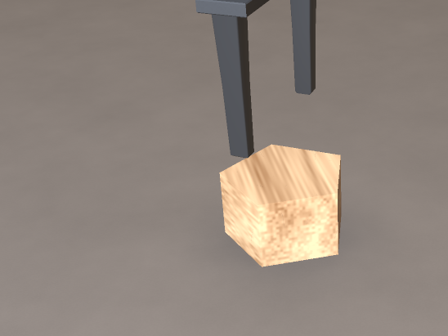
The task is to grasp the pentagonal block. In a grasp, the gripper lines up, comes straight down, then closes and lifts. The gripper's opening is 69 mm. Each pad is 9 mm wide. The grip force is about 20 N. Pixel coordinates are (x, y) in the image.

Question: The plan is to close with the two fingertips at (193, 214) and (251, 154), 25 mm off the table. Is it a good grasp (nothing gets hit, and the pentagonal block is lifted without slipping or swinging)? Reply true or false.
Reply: false
